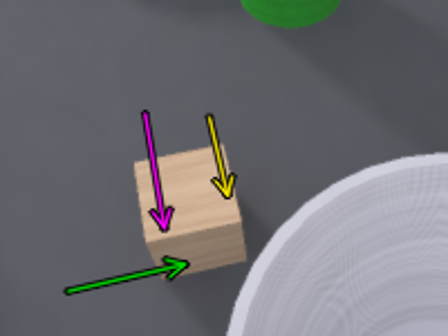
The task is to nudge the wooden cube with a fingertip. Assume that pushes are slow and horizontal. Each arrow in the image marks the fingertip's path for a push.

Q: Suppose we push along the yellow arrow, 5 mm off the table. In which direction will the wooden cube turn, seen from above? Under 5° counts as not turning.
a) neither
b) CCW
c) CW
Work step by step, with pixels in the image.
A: The push goes from (209, 116) to (227, 195).
In the image, it goes mostly down.
The center of mass is at (192, 213). Projected to the push's height, it's at (195, 226).
The push's line passes right of the center of mass.
Pushing down, right of the center of mass, turns it clockwise.
Answer: c
